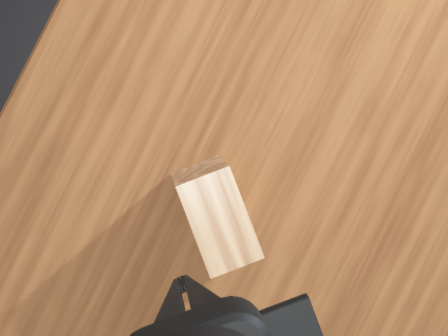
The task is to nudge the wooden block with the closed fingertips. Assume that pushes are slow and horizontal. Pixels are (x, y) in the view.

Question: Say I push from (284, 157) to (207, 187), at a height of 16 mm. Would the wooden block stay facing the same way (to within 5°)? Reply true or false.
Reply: false
